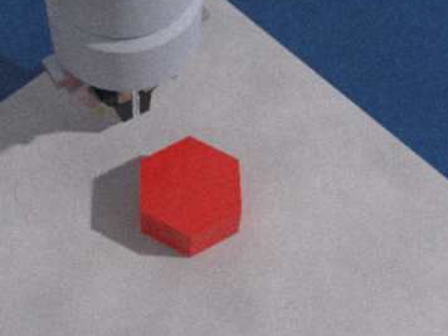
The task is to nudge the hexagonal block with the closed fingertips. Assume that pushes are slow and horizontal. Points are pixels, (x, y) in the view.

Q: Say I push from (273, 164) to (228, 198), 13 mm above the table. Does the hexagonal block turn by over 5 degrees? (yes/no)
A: yes
